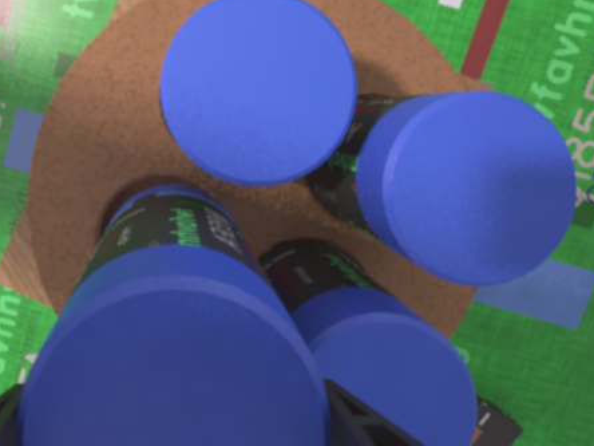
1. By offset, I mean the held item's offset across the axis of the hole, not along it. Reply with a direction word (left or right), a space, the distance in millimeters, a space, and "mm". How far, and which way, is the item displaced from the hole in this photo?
right 4.8 mm
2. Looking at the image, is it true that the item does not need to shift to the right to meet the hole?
Yes
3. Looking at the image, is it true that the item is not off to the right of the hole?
No
